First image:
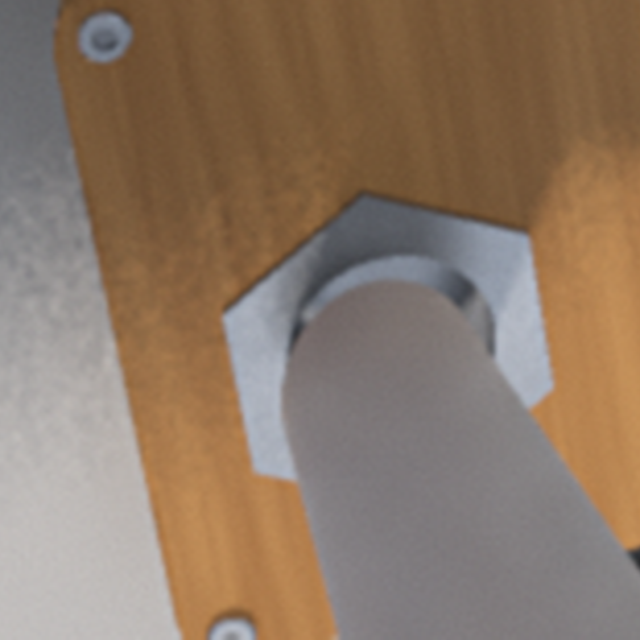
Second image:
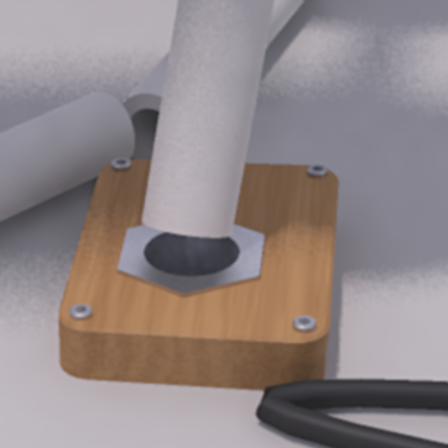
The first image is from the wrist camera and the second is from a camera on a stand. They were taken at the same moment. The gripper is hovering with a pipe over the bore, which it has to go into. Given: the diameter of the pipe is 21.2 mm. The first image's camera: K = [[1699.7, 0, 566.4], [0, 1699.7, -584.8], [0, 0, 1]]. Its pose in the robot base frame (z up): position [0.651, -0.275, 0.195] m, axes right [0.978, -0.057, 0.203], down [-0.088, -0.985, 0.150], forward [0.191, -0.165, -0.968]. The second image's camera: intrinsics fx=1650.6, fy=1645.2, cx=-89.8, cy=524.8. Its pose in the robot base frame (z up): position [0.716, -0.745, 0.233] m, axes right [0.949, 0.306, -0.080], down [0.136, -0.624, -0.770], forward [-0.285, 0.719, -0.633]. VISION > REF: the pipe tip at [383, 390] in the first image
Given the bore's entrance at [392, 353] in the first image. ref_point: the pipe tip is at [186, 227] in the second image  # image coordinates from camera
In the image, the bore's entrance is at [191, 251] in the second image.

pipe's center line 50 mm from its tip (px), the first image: [480, 600]
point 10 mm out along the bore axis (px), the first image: [402, 420]
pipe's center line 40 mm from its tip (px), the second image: [216, 53]
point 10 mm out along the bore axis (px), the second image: [192, 214]
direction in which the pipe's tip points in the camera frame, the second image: [-0.11, 0.93, 0.35]
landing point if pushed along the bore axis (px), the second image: [185, 249]
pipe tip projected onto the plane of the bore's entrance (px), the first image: [378, 351]
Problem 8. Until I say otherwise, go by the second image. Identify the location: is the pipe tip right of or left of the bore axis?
left
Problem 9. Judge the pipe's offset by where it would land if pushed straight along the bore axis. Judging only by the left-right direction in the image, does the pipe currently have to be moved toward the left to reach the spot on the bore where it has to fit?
No
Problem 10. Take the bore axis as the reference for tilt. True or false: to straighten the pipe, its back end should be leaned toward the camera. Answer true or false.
true
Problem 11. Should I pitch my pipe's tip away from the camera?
Yes.
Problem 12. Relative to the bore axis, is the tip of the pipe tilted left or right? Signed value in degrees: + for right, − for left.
-8.1
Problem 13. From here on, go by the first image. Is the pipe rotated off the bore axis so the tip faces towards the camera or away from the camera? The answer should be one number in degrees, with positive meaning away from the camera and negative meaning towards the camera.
+21.0
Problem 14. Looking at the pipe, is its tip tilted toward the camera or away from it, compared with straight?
away
